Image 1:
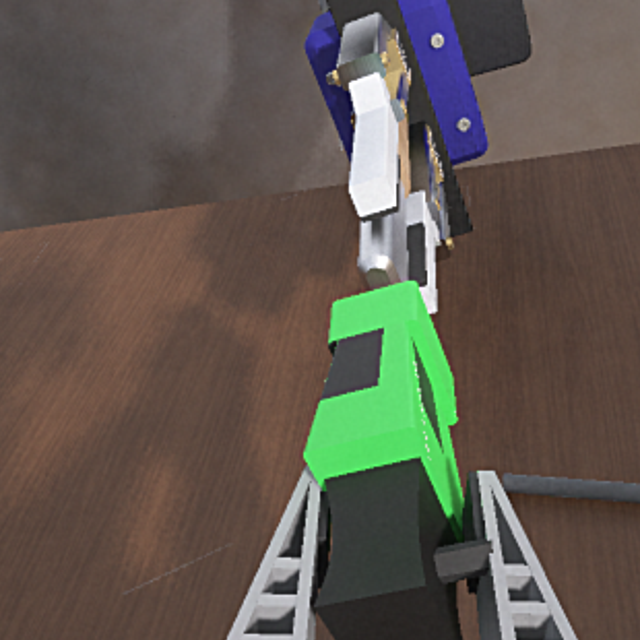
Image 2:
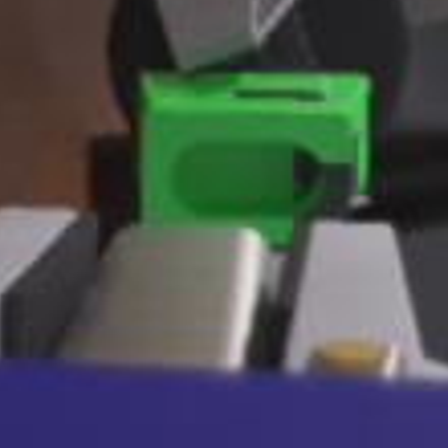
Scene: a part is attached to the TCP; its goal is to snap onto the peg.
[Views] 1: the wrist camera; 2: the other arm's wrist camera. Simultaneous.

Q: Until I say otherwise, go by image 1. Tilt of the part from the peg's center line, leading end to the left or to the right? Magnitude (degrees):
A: 0 degrees

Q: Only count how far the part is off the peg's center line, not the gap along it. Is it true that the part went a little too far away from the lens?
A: No

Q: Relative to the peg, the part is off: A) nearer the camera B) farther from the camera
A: A

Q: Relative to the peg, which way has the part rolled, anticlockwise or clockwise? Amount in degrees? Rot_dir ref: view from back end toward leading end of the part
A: clockwise, 1 degree

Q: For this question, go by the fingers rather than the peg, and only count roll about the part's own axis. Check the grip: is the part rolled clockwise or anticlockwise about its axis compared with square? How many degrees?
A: anticlockwise, 21 degrees

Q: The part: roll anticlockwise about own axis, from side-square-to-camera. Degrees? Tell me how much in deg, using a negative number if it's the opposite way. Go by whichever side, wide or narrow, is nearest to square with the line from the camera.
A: 18
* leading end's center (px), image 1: (394, 342)
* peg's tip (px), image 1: (383, 292)
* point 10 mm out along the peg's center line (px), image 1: (383, 316)
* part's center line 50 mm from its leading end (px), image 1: (396, 539)
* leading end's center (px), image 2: (246, 179)
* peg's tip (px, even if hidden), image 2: (190, 260)
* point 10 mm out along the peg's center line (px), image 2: (195, 241)
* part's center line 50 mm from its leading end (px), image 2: (253, 125)
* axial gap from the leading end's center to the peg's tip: 28.4 mm
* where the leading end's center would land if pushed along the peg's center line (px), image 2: (241, 223)
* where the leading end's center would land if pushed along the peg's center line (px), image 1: (393, 268)
